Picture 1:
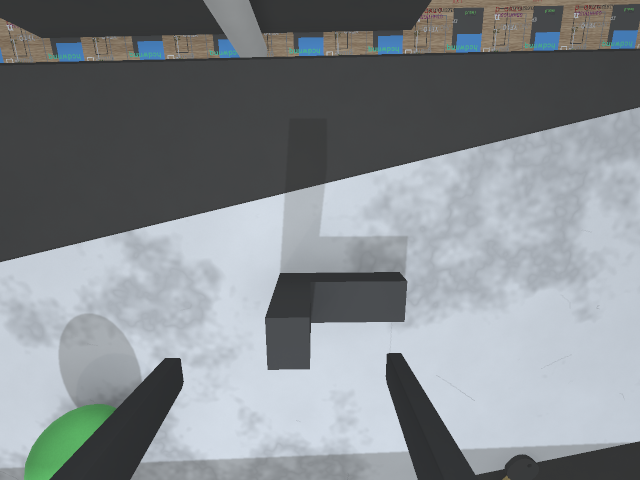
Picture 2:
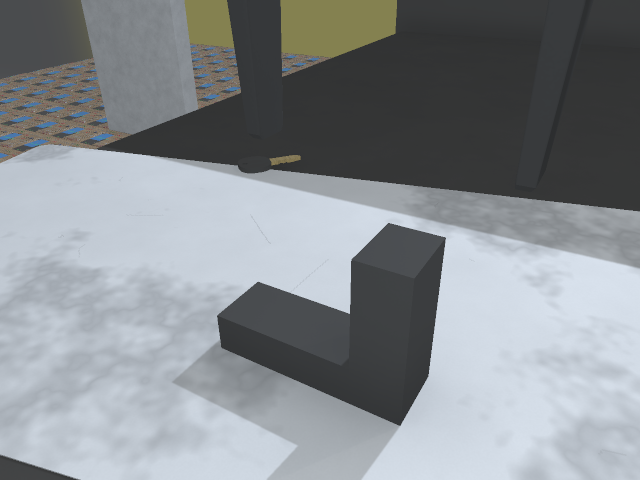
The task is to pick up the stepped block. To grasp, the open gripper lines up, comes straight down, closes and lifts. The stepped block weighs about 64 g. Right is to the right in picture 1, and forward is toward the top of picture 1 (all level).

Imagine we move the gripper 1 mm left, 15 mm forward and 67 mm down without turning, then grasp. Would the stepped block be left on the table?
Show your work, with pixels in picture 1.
Open fingertips: [229, 270] and [358, 268]
Their height above the table: 34 mm
Way in: clear.
Between the pads: nothing. They close 8 mm to the side of it.
Answer: Yes.
